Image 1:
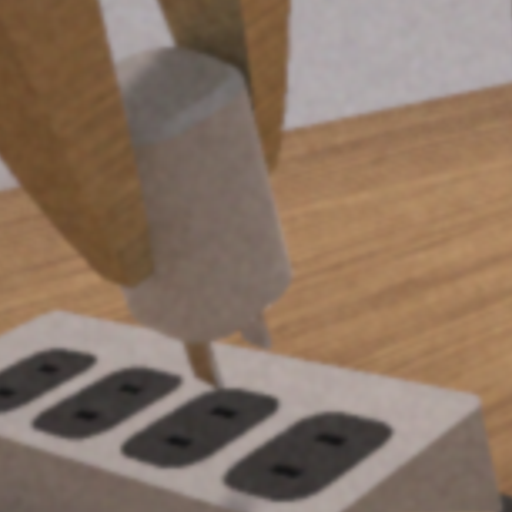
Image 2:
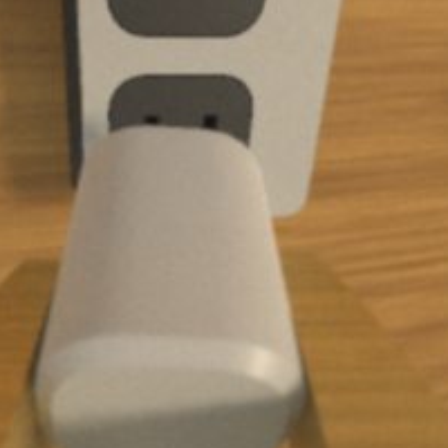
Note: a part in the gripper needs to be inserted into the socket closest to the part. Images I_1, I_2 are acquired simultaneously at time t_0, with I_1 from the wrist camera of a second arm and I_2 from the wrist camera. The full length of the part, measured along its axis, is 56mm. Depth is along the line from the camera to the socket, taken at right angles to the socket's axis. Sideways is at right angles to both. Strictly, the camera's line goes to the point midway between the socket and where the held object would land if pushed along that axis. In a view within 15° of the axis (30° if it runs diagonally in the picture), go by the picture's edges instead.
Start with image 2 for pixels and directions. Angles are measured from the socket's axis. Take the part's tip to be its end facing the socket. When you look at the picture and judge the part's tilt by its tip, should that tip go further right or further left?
The tip should go further left.

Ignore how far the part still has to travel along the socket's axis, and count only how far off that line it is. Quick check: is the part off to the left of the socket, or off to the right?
It's off to the left.

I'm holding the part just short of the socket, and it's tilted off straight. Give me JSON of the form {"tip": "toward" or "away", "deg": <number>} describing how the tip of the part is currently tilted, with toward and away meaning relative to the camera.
{"tip": "toward", "deg": 6.5}

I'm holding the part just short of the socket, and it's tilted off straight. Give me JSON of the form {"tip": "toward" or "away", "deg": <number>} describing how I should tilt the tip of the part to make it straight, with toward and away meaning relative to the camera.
{"tip": "away", "deg": 6.5}

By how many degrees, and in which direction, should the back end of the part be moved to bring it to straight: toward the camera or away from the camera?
6.5°, toward the camera

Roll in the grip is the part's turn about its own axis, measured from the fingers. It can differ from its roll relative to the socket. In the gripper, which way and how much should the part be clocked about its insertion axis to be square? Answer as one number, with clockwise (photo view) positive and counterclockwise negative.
-6.3°

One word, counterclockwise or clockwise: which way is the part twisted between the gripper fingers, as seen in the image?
clockwise

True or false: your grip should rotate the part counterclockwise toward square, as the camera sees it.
True

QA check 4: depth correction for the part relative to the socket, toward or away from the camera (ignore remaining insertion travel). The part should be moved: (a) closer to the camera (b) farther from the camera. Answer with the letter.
b

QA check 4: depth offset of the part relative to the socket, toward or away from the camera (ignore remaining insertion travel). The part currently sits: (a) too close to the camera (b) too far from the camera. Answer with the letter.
a
